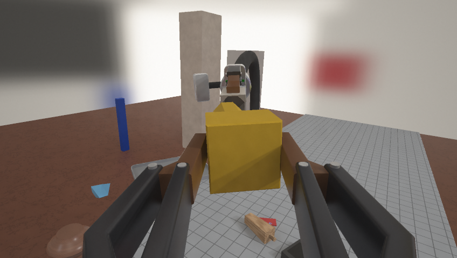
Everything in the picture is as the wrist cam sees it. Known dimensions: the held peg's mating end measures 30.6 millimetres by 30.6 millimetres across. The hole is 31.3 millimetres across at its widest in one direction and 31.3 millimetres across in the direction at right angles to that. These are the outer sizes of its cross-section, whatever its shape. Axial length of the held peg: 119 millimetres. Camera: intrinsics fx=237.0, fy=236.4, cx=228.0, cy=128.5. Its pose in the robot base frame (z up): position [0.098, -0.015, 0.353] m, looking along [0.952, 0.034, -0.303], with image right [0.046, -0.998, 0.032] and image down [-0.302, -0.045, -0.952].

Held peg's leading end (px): (227, 115)
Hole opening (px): (233, 107)
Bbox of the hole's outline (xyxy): [221, 95, 244, 118]
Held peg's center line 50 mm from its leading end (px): (232, 128)
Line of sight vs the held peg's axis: 14 deg
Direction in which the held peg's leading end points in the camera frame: [-0.10, -0.28, 0.96]
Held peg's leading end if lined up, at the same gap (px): (231, 120)
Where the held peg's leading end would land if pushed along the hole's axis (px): (229, 103)
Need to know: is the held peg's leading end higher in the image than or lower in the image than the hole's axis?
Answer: Higher
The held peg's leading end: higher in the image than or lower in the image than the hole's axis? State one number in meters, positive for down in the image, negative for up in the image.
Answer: -0.0057
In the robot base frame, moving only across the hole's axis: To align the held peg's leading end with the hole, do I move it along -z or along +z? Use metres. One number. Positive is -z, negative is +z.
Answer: +0.0056
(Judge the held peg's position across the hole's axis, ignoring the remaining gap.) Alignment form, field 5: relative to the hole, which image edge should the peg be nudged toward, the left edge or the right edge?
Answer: Right edge
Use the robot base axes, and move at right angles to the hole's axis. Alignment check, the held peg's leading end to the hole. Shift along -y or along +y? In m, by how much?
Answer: -y, 0.0050 m
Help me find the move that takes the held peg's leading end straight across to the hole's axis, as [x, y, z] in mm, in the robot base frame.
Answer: [0.2, -5.0, -5.6]
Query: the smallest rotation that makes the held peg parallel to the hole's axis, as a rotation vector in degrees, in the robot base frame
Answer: [0, -3, -8]
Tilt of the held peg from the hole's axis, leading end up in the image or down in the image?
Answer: Down
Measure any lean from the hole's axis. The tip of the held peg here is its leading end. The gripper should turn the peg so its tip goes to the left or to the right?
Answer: So the tip goes to the right.
